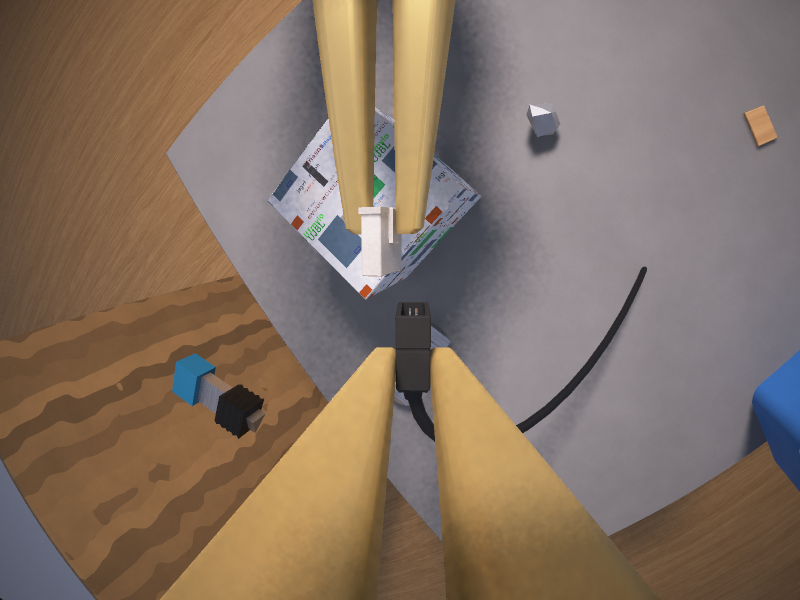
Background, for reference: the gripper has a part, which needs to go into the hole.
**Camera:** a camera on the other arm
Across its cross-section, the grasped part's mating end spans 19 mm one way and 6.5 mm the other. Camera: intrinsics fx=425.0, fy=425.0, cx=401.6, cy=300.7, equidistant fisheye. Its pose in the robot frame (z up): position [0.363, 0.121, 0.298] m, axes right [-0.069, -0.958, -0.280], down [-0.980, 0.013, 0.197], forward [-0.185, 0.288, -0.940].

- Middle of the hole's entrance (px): [413, 308]
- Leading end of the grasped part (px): [382, 272]
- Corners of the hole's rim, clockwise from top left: [402, 302], [424, 302], [425, 315], [400, 315]
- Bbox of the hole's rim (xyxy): [400, 302, 425, 315]
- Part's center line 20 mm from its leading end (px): [382, 210]
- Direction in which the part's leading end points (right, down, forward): [0.01, 0.98, 0.18]
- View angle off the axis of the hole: 78.4°
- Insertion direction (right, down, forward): [0.01, 0.98, 0.18]
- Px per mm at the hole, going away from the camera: 0.7
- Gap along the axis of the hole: 10.5 mm
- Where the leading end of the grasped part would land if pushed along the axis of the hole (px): [383, 304]

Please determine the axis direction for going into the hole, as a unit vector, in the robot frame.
[-1.00, 0.06, 0.02]

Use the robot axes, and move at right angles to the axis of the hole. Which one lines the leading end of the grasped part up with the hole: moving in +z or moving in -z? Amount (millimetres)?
+z, 3.4 mm

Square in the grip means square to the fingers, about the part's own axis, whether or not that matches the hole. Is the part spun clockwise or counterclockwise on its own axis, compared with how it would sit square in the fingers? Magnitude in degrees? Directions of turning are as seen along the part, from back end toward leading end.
Clockwise, 6.9°

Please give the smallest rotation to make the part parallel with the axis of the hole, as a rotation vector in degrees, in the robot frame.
[0, 0, 0]

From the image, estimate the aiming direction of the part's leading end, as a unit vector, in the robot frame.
[-1.00, 0.06, 0.02]

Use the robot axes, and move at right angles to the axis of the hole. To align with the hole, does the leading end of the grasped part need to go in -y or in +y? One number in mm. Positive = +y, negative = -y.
-11.0

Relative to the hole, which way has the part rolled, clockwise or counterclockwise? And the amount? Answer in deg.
Clockwise, 17.7°

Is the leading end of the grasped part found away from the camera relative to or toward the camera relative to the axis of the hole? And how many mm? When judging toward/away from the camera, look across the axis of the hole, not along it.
Away, 6.5 mm
